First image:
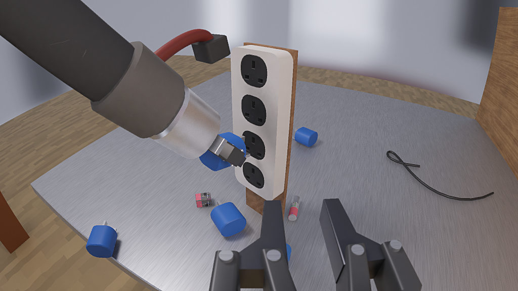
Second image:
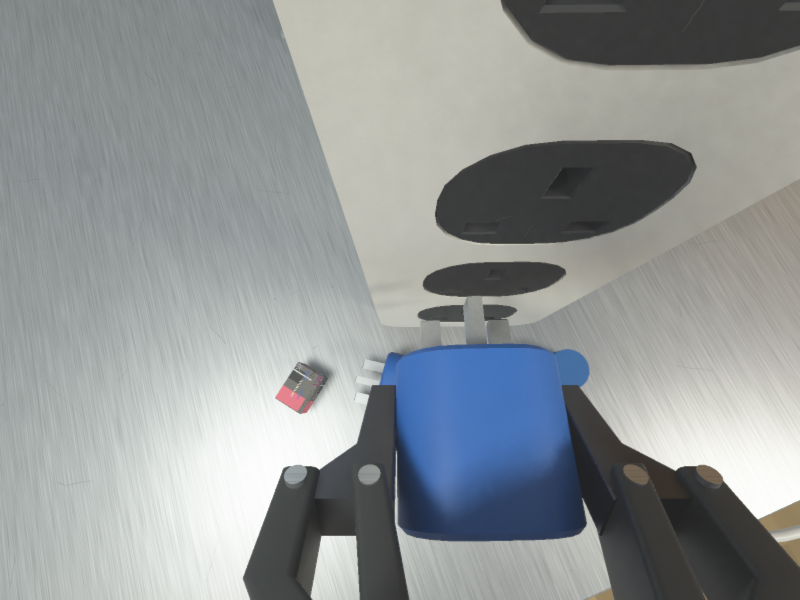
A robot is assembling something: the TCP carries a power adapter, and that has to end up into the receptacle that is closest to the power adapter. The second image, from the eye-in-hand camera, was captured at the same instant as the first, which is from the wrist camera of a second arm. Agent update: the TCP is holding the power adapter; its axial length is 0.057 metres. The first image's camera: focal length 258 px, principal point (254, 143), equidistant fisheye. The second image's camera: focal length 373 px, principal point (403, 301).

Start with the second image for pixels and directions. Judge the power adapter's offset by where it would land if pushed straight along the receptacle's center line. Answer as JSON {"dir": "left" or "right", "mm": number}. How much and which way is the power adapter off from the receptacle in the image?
{"dir": "left", "mm": 7.5}

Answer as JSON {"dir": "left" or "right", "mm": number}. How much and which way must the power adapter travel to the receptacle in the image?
{"dir": "right", "mm": 7.5}

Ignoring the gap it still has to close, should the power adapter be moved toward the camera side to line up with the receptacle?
No

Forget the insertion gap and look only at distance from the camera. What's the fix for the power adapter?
Move it away from the camera.

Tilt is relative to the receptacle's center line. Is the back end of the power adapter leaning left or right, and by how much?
Right, 2.4°

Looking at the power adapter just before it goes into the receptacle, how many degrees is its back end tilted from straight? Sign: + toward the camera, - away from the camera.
+9.3°

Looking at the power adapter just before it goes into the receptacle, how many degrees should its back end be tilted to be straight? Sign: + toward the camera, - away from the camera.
-9.3°

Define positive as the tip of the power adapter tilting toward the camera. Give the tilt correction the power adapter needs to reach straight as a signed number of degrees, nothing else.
9.3
